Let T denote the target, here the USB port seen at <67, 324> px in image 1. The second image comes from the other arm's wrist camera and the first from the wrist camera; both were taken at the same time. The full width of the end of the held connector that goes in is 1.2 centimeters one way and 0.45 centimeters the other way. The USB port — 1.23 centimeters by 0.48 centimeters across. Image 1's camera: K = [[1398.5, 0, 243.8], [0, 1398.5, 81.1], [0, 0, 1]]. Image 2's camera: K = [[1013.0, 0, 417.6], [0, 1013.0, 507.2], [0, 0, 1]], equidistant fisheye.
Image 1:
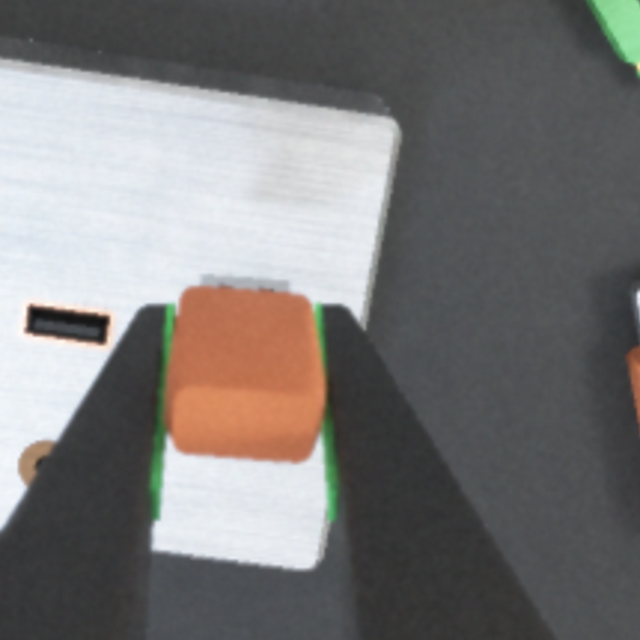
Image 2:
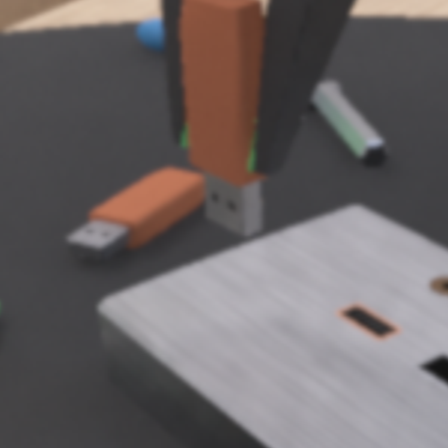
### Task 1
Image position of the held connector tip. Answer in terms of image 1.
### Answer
[244, 292]
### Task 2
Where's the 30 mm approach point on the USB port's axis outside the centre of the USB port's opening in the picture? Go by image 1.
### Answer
[44, 409]
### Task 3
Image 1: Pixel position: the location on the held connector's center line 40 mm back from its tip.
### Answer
[244, 402]
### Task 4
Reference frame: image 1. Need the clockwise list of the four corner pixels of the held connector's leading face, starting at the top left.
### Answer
[201, 273], [290, 279], [287, 312], [198, 305]
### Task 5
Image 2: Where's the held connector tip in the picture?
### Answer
[234, 223]
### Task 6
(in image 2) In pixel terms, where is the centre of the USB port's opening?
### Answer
[368, 321]
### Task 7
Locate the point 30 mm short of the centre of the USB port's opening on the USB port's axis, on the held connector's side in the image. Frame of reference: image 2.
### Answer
[372, 182]
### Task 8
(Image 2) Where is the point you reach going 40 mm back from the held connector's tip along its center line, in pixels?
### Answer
[223, 29]
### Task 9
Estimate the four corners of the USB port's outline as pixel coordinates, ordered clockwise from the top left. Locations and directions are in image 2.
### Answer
[338, 313], [357, 305], [398, 330], [380, 338]
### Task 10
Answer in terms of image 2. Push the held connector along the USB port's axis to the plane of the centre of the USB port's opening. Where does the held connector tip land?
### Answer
[237, 299]
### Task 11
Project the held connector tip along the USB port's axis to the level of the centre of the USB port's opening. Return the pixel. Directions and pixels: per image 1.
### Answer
[241, 252]
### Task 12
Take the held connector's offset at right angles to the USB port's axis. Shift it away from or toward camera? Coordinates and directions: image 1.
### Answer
Away
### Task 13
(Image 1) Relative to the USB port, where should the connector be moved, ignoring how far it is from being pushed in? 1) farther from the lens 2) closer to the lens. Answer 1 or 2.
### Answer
1
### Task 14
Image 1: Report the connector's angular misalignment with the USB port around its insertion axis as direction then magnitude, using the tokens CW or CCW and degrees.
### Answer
CCW 4
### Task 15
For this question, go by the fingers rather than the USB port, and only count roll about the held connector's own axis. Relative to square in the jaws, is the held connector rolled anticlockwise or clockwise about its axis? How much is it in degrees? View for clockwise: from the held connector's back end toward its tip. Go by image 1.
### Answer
Clockwise, 5 degrees
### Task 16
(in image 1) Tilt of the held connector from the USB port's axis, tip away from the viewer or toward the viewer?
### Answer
Away
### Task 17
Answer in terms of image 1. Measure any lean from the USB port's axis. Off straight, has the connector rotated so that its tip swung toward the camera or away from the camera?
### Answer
Away from the camera
